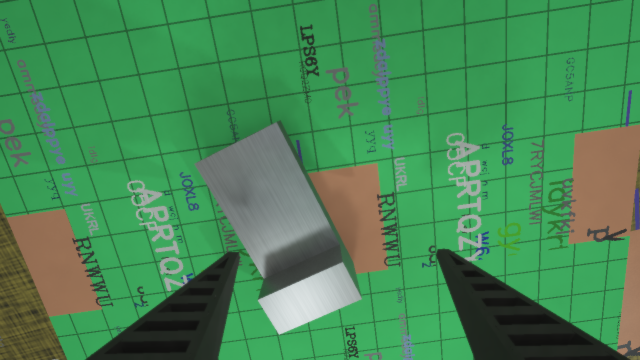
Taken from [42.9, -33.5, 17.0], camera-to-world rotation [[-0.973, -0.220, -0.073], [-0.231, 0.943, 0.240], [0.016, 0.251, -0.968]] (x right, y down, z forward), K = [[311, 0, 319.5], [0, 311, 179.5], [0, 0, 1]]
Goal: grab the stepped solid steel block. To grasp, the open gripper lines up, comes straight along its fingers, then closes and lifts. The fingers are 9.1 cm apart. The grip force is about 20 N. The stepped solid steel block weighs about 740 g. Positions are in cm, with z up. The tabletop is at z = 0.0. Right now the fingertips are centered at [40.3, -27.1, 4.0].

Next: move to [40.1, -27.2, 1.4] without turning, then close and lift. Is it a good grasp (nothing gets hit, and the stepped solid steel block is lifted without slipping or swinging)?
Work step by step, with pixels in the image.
Open fingertips: [253, 230] and [422, 228]
Their height above the table: 1.4 cm
Way in: a finger hits the stepped solid steel block at [246, 237].
Answer: No.

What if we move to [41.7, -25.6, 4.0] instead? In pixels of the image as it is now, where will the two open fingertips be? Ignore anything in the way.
[204, 276] and [398, 273]

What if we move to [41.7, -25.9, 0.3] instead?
[226, 237] and [383, 235]

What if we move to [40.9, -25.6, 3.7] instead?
[222, 277] and [412, 274]

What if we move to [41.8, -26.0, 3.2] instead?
[208, 261] and [393, 258]

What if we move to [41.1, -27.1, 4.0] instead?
[220, 251] and [419, 248]

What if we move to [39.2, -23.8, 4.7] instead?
[246, 328] and [441, 325]
